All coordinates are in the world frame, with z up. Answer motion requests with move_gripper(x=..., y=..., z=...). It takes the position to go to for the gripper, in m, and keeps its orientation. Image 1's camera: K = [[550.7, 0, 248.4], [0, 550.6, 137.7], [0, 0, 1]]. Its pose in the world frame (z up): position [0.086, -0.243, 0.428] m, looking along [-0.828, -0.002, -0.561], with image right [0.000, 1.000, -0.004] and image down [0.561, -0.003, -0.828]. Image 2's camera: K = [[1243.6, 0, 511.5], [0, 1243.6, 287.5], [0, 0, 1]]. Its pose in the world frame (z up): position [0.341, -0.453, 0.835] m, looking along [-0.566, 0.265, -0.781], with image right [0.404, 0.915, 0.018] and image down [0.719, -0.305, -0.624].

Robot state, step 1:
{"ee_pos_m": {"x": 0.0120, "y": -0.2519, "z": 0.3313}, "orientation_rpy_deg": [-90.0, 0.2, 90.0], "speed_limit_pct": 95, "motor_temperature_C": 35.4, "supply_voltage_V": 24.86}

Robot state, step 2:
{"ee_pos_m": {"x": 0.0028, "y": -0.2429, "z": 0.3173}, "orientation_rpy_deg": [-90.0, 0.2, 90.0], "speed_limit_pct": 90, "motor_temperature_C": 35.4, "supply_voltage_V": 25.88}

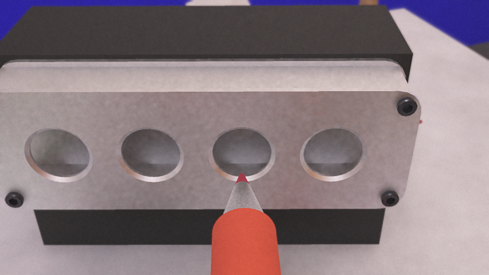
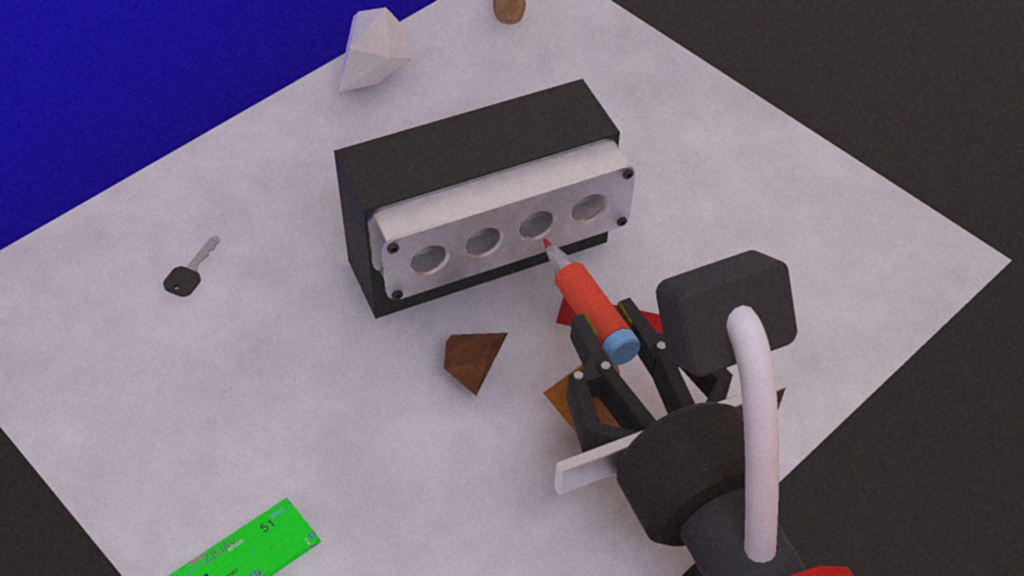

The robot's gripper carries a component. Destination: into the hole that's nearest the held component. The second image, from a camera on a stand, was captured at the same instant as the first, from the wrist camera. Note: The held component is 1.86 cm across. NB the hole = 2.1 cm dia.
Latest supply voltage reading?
25.88 V
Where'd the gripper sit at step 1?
{"x": 0.0120, "y": -0.2519, "z": 0.3313}
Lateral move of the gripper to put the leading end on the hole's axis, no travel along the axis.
move_gripper(x=0.0028, y=-0.2429, z=0.3188)
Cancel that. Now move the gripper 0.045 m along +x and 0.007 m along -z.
move_gripper(x=0.0478, y=-0.2429, z=0.3103)
